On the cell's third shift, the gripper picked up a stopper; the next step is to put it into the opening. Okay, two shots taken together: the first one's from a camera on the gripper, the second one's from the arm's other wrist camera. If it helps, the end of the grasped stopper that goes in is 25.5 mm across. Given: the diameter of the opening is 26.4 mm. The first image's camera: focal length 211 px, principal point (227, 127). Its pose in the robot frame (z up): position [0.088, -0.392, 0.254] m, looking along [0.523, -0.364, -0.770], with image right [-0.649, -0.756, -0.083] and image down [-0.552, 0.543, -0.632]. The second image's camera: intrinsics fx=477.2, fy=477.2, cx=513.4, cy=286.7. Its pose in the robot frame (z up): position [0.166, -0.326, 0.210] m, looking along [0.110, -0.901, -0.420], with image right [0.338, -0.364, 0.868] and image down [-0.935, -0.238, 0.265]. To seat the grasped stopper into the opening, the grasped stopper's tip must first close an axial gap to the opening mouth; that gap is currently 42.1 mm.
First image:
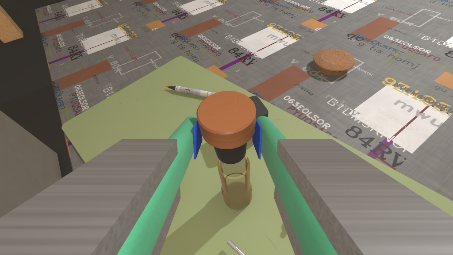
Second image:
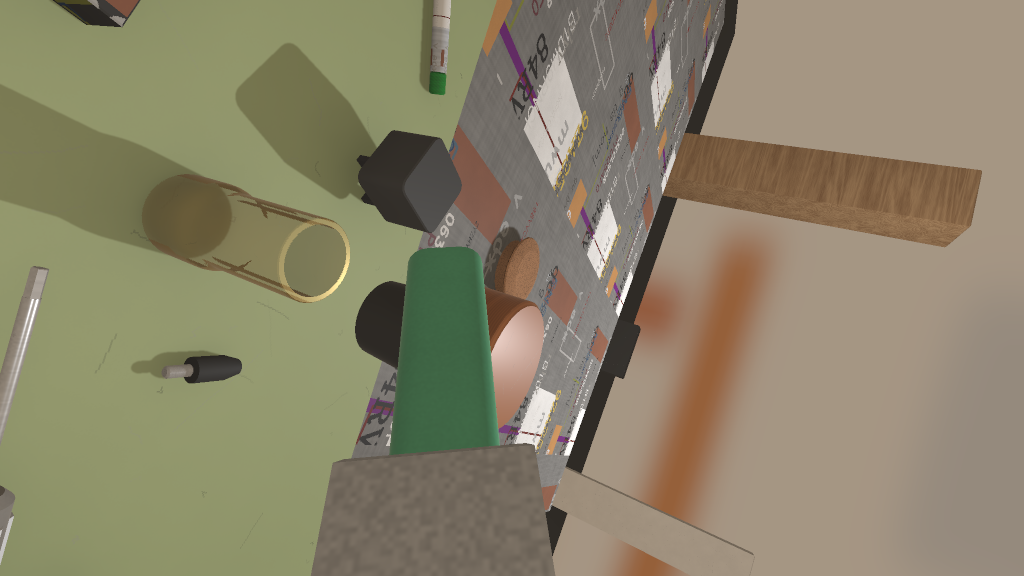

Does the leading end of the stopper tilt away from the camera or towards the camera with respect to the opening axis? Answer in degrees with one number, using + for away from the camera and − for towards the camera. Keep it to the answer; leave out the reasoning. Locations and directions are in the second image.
0.0
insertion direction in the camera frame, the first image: [0.08, 0.63, 0.77]
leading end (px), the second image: (383, 317)
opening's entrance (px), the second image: (317, 261)
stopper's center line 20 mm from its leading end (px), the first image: (229, 135)
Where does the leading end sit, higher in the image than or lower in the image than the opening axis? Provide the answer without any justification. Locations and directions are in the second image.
lower
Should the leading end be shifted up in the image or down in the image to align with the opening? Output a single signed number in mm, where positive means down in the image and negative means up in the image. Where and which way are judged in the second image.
-9.6
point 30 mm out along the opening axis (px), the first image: (231, 146)
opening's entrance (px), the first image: (233, 164)
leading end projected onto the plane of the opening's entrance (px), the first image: (234, 176)
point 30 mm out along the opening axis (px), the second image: (381, 283)
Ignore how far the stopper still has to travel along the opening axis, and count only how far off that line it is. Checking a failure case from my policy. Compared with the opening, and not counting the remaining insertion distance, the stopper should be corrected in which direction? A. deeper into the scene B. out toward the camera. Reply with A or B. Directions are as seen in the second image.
A
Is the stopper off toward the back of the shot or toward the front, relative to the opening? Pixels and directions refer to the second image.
Toward the front
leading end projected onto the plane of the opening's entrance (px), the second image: (289, 281)
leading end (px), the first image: (231, 151)
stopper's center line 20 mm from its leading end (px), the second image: (437, 338)
